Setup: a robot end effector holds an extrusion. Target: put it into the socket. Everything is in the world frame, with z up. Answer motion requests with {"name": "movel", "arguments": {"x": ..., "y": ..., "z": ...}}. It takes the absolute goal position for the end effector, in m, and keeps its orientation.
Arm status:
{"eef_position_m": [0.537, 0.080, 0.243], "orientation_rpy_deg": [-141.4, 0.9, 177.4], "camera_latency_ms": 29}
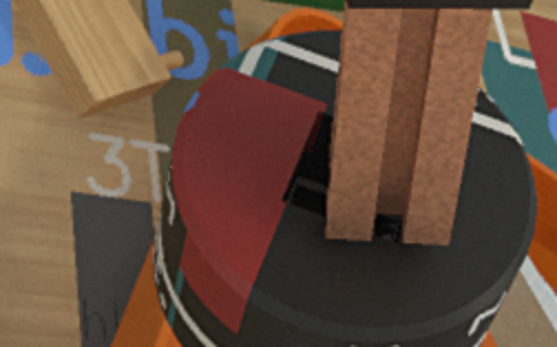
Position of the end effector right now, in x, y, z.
[0.537, 0.080, 0.243]
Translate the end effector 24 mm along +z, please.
{"name": "movel", "arguments": {"x": 0.537, "y": 0.080, "z": 0.267}}
